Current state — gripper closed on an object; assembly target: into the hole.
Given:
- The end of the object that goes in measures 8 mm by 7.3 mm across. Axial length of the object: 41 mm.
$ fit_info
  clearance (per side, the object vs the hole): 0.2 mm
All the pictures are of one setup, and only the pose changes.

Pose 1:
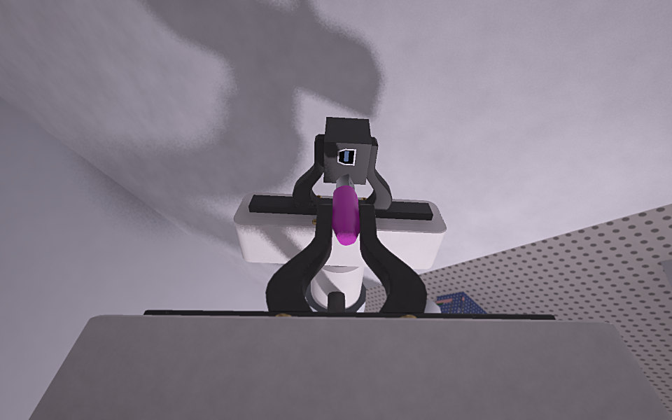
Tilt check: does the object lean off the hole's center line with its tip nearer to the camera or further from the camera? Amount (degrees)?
8° further
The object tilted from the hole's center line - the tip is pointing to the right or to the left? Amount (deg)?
1° left
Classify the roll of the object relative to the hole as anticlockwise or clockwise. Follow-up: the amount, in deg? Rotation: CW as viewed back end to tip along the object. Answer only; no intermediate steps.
27° anticlockwise
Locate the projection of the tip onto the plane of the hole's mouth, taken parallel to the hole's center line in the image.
(345, 165)
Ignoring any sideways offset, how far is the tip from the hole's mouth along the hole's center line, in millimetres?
13.9 mm

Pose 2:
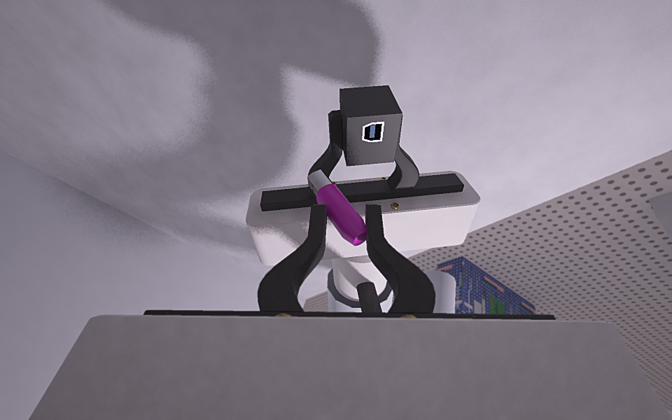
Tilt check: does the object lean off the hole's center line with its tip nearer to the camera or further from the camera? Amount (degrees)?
6° nearer
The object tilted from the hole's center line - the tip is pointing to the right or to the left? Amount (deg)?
23° left
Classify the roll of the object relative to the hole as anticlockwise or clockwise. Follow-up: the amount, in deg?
0°
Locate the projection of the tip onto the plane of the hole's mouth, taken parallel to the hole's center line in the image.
(313, 170)
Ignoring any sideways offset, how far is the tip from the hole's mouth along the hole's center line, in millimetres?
5.4 mm

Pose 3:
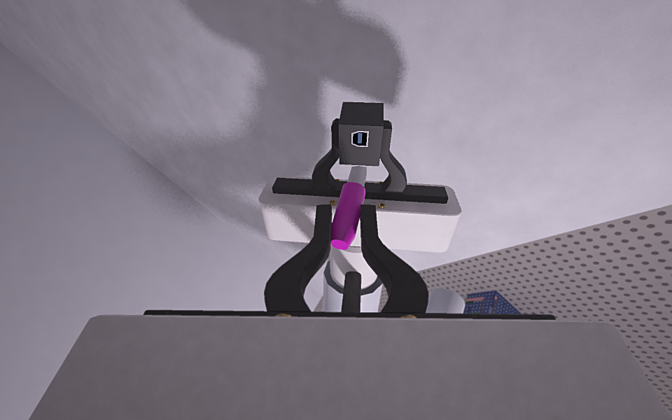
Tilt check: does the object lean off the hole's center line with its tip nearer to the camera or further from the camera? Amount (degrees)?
8° nearer
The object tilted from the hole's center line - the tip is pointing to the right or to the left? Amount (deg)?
7° right
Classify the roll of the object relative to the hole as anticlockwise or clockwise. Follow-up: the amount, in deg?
0°
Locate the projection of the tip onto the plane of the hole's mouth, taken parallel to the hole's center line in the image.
(361, 138)
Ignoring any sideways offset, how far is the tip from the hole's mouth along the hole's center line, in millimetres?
29.3 mm

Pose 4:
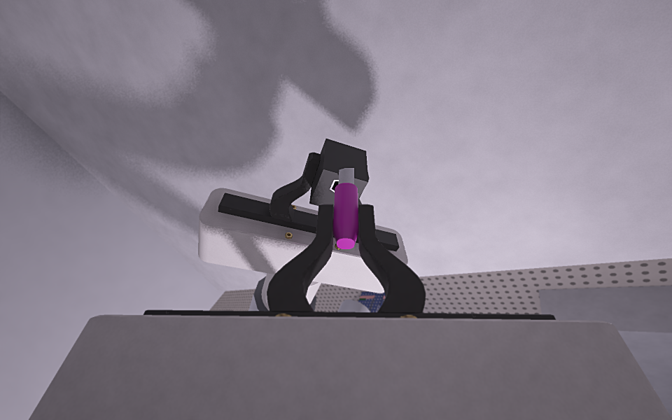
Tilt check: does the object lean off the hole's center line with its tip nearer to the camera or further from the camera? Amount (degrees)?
1° nearer
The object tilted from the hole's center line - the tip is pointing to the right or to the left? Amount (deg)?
0°
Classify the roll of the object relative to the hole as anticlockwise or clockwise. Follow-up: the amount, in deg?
21° anticlockwise
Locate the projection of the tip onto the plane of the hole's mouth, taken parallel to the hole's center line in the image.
(346, 172)
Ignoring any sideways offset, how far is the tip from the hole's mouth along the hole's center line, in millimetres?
0.9 mm

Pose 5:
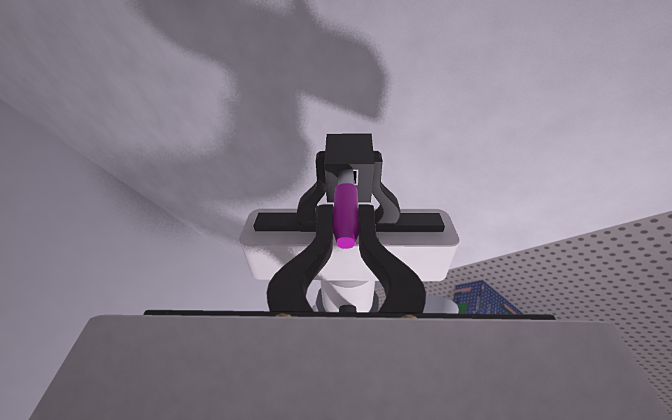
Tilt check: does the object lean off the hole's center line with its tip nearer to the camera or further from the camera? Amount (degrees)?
0°
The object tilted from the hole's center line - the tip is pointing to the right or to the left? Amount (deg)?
0°
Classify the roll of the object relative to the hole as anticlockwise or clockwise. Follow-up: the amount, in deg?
6° anticlockwise
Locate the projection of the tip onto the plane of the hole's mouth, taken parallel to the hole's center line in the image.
(346, 175)
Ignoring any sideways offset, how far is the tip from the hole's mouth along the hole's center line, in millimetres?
0.2 mm

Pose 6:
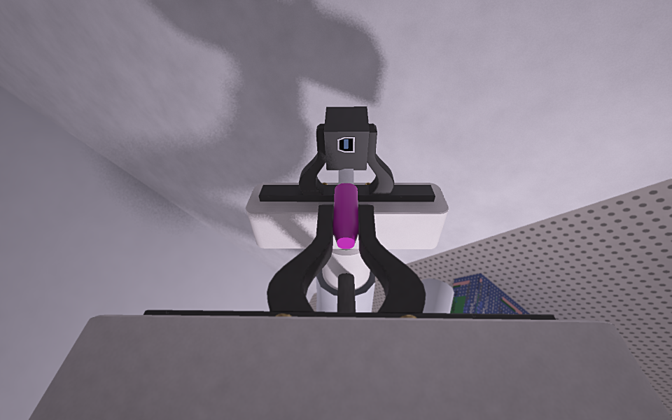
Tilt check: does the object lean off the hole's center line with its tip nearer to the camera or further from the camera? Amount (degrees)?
0°
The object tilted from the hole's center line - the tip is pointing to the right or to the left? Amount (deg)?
0°
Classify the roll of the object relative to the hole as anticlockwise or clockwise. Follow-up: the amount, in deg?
0°
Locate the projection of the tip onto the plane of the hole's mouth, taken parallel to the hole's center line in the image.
(346, 144)
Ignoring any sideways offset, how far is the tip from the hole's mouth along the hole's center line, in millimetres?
25.0 mm

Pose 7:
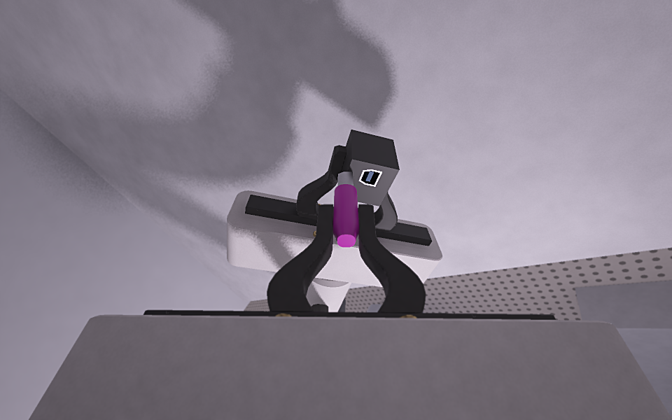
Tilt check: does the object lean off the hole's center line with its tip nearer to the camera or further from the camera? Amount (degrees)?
3° further
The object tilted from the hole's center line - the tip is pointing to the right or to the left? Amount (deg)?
1° left
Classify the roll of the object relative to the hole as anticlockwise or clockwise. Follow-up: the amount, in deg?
16° anticlockwise
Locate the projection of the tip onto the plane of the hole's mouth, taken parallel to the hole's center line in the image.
(345, 177)
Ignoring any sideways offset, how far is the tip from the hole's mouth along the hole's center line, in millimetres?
0.4 mm

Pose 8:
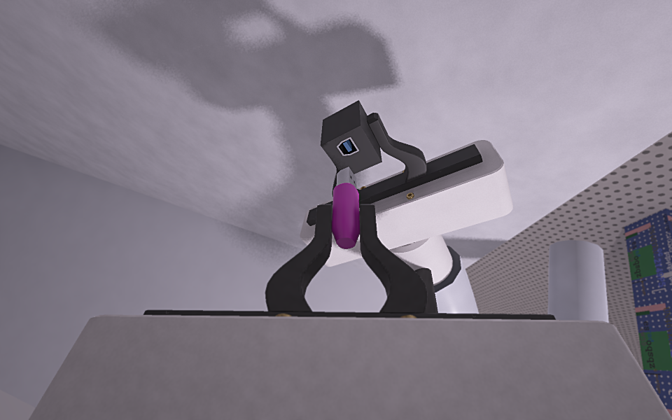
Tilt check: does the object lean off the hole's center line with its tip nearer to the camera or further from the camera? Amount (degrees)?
0°
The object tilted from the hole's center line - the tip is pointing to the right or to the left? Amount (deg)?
0°
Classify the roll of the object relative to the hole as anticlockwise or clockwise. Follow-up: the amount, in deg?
1° clockwise
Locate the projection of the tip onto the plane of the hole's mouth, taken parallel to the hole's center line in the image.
(345, 149)
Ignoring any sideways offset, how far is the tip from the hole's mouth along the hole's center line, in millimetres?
20.4 mm
